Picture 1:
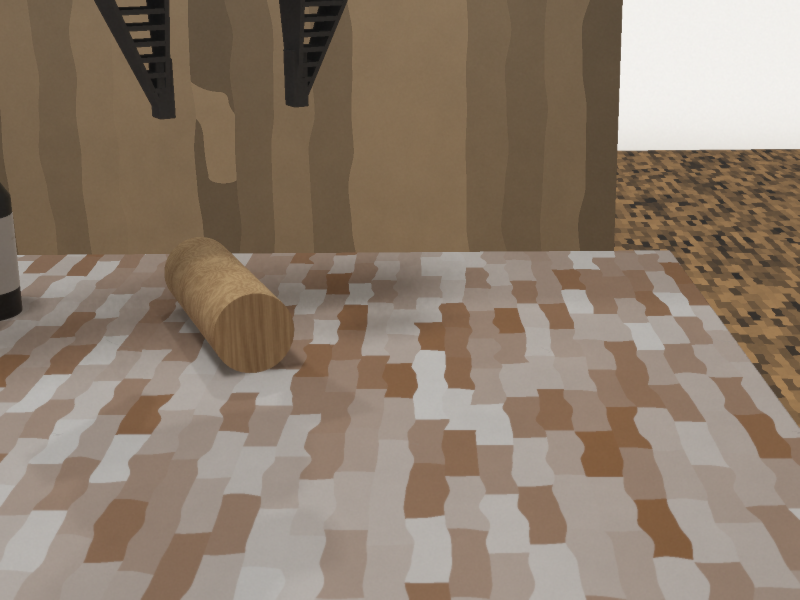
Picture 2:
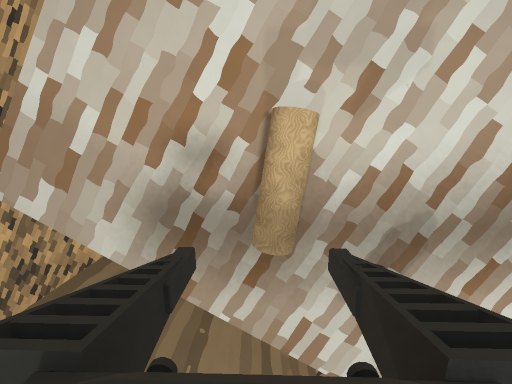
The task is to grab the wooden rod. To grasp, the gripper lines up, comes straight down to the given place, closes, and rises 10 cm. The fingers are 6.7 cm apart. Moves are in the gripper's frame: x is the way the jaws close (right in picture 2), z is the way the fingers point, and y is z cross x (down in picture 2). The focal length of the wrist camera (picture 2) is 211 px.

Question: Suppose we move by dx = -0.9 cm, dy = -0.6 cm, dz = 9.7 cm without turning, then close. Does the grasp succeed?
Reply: No
